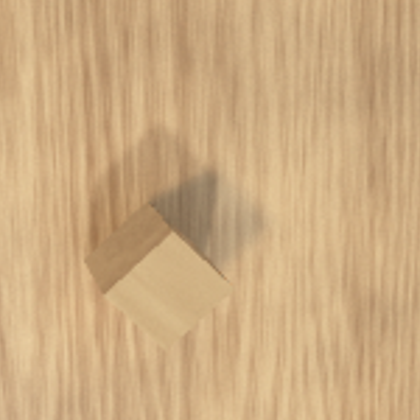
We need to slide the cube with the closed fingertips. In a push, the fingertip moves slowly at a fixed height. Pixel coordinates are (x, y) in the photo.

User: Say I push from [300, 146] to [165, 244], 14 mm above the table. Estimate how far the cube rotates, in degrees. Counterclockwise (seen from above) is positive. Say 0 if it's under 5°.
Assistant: 18
